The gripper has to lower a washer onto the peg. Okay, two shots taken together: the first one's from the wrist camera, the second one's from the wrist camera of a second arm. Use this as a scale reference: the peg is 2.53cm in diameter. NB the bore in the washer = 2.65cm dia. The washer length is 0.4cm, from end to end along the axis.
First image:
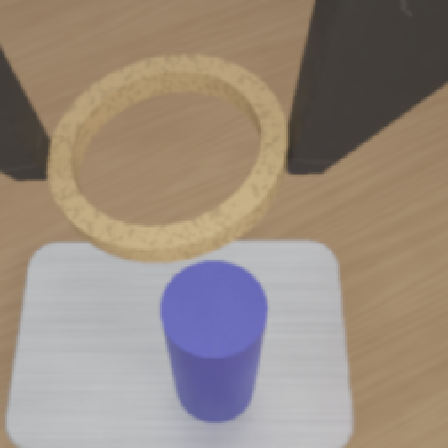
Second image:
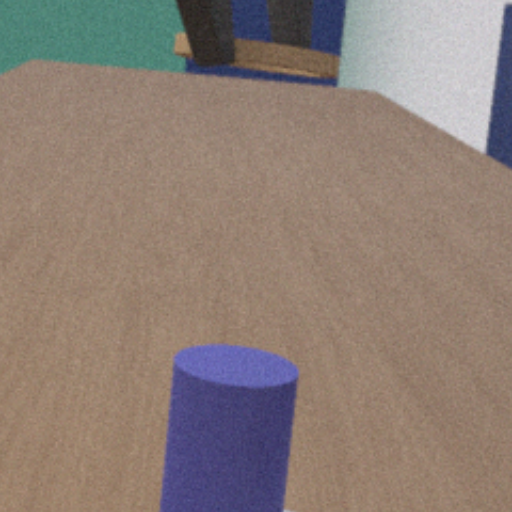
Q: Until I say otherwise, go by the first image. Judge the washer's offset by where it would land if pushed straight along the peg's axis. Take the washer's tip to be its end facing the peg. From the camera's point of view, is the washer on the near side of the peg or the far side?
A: The near side.
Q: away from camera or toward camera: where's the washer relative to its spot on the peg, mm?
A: toward camera, 4.7 mm
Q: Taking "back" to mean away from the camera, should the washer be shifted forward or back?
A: back
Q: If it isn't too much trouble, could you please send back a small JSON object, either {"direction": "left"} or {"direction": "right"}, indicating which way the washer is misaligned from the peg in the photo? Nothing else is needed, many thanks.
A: {"direction": "left"}
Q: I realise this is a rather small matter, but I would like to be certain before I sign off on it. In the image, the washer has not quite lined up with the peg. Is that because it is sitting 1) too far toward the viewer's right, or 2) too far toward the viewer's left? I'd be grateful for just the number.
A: 2
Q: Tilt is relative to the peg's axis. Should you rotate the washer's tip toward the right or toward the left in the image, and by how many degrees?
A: Toward the left, 7°
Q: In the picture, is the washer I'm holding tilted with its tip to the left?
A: No
